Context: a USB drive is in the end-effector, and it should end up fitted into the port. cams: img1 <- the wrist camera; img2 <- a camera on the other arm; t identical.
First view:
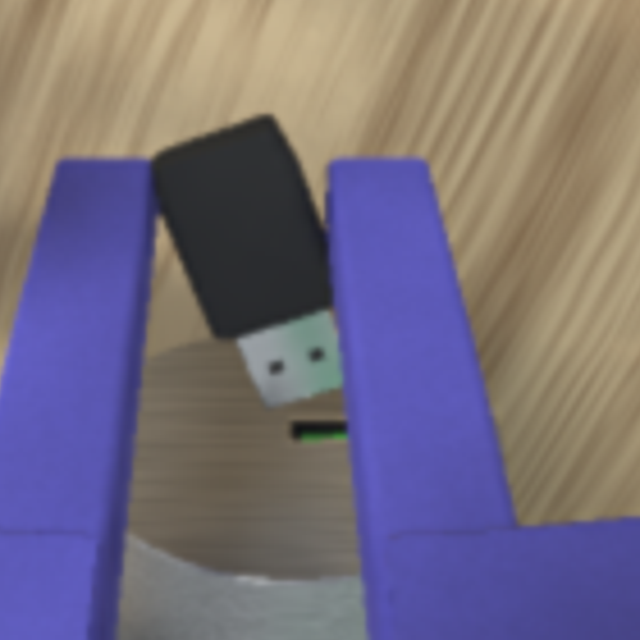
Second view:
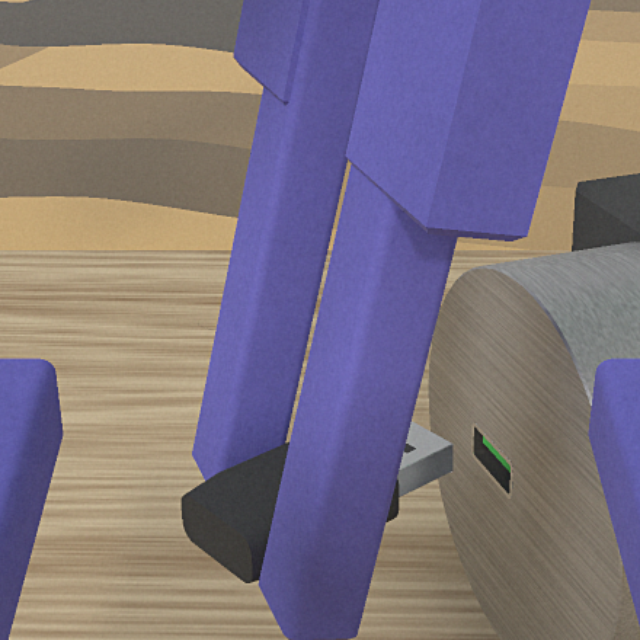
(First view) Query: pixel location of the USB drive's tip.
(309, 387)
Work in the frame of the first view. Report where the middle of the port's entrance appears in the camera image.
(334, 429)
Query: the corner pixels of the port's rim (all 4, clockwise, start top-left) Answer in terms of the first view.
(290, 420), (376, 419), (380, 438), (291, 440)
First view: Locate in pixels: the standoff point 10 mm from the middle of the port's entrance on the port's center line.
(337, 371)
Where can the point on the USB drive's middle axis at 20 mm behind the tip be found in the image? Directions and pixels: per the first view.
(257, 256)
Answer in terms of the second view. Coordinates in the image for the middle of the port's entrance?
(491, 459)
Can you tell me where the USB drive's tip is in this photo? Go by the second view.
(424, 440)
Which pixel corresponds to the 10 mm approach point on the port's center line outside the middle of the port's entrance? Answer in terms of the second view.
(429, 472)
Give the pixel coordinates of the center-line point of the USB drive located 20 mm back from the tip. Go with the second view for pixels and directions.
(313, 492)
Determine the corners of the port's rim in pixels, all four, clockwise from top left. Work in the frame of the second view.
(474, 425), (511, 466), (509, 495), (473, 453)
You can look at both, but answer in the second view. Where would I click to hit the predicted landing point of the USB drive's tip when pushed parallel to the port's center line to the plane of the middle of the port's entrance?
(507, 424)
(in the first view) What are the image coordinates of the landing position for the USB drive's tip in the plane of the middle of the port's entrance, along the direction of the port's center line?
(306, 465)
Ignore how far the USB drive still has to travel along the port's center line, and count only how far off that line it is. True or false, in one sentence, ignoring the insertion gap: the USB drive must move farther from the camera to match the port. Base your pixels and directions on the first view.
True, it must move farther from the camera.
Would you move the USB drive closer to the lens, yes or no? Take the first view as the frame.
No
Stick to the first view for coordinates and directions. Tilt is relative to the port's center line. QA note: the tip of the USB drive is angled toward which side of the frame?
Right
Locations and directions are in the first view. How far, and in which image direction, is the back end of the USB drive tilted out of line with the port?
20° to the left
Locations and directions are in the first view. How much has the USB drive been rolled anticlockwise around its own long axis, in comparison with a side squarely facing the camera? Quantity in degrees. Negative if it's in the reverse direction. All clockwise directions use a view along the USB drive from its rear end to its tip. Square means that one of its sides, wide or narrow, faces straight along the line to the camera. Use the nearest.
-8
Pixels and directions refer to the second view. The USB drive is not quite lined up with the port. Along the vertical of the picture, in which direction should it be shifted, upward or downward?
Downward
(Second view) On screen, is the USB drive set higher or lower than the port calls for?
higher
